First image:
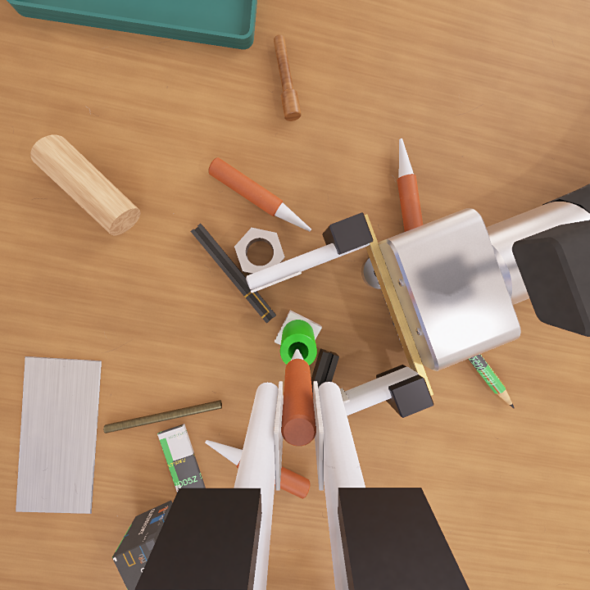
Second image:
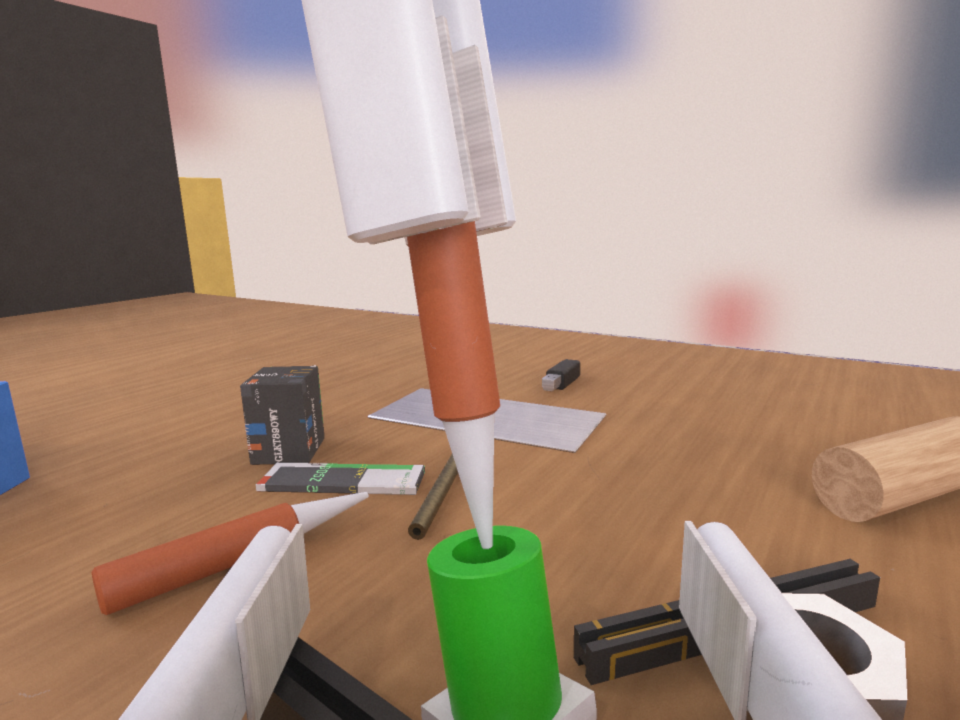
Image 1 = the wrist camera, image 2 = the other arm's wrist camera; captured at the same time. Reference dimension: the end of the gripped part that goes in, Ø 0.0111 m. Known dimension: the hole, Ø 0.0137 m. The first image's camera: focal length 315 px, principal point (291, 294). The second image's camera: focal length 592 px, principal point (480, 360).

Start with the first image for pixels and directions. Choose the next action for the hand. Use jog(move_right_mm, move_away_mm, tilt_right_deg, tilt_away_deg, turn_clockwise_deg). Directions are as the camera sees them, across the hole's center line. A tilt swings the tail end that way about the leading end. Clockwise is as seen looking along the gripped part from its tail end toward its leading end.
jog(0.7, 0.5, 0, 0, 0)
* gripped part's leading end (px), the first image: (297, 350)
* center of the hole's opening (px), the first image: (298, 351)
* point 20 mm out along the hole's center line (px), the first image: (298, 364)
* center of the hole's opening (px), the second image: (483, 548)
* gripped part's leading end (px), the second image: (487, 546)
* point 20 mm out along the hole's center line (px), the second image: (469, 457)
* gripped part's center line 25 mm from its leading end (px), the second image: (470, 432)
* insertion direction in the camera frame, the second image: [0.14, 0.98, 0.11]
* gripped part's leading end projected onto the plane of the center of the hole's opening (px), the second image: (487, 547)
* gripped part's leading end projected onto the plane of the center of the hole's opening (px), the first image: (297, 350)
